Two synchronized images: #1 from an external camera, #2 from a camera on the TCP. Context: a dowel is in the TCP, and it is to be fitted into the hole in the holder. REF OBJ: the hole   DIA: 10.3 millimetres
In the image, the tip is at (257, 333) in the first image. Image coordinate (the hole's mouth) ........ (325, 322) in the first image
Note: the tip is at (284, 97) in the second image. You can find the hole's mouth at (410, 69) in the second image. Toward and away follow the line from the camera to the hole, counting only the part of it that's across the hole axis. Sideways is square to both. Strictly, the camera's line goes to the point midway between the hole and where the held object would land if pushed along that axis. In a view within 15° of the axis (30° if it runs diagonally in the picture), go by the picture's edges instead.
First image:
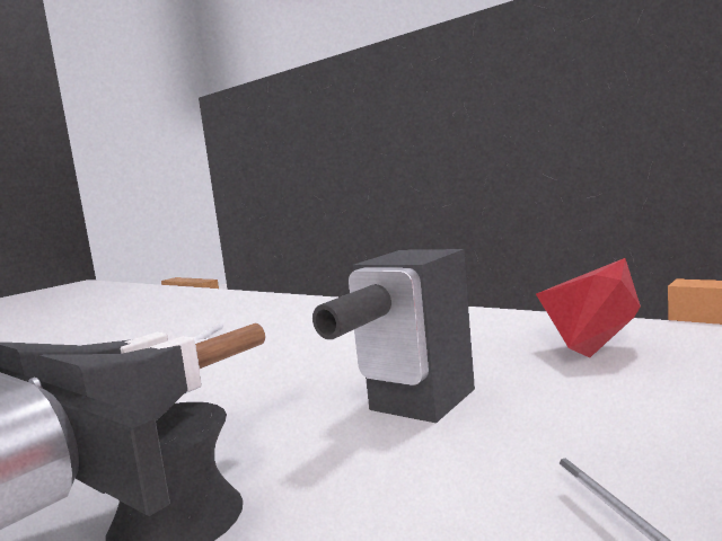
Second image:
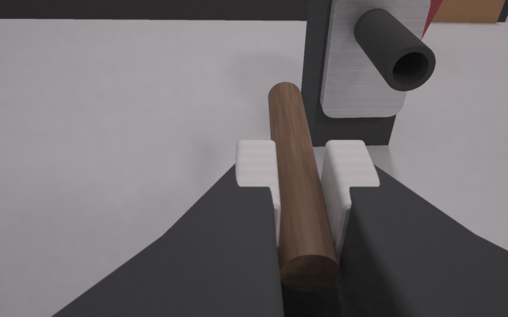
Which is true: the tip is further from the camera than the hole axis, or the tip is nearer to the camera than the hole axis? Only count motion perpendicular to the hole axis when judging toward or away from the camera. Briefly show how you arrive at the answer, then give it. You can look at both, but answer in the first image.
The first image: tip at (257, 333), hole at (325, 322)
The second image: tip at (284, 97), hole at (410, 69)
Let g be the gap along the axis, d the offset away from the first image's camera, and s the offset downward in the first image
s ≈ -6.0 mm
In the first image it looks 28.5 mm out along the axis: 0.68 g + 0.73 d + 0.02 s = 28.5
In the second image it looks -17.1 mm out along the axis: 0.55 g - 0.39 d + 0.74 s = -17.1
Solving: g = 2.9 mm, d = 36.5 mm
So: Further

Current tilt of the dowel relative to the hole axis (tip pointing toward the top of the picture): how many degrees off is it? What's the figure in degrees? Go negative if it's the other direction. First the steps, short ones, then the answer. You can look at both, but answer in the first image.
Tip at (257, 333)
30 mm back along its center line: (198, 355)
If it were straight, that would be at (200, 356)
The difference has a component of 1.2 px toward the top of the picture
At about 2.62 px/mm, that's 1.2 / 2.62 = 0.5 mm
Its back end leans asin(0.5 / 30) = 1° that way, so its tip points toward the bottom of the picture
So: -1

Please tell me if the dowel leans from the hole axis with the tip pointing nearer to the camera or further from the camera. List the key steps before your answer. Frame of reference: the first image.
Tip at (257, 333)
30 mm back along its center line: (198, 355)
If it were straight, that would be at (200, 356)
The difference has a component of 1.5 px further from the camera
At about 1.54 px/mm, that's 1.5 / 1.54 = 1.0 mm
Its back end leans asin(1.0 / 30) = 2° that way, so its tip points nearer to the camera
So: Nearer
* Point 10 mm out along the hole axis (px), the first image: (308, 329)
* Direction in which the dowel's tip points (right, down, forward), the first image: [0.61, -0.19, 0.77]
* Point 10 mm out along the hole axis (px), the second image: (424, 84)
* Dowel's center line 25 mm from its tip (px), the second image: (291, 146)
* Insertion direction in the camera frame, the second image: [-0.04, -0.60, 0.80]
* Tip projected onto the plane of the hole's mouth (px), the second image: (283, 92)
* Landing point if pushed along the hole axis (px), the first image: (262, 332)
